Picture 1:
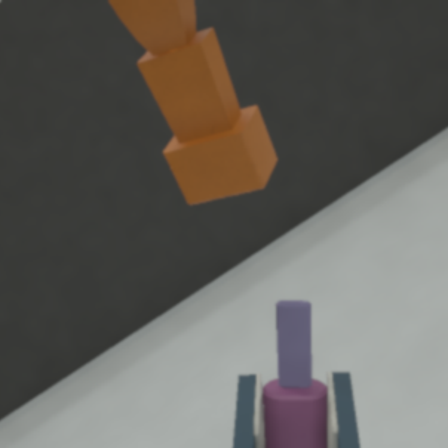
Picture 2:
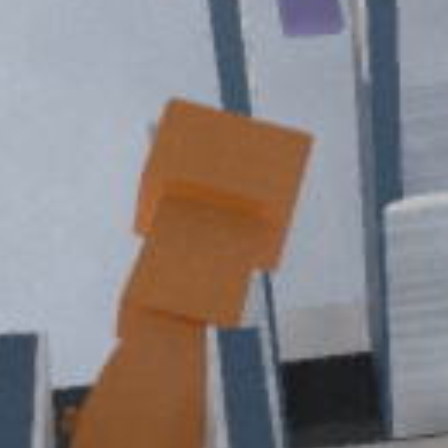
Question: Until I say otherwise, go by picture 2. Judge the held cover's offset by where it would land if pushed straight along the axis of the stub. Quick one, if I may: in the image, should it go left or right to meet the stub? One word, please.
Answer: right

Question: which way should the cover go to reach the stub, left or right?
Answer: right

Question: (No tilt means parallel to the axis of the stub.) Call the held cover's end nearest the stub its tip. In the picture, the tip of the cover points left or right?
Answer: right

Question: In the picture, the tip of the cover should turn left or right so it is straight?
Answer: left

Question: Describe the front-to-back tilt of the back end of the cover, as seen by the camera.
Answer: Leaning away from the camera

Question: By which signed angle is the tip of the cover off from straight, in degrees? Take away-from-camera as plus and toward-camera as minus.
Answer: -10.1°

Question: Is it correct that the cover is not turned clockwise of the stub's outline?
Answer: No

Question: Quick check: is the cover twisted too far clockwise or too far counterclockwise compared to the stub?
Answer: clockwise

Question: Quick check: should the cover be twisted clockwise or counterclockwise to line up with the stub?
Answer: counterclockwise
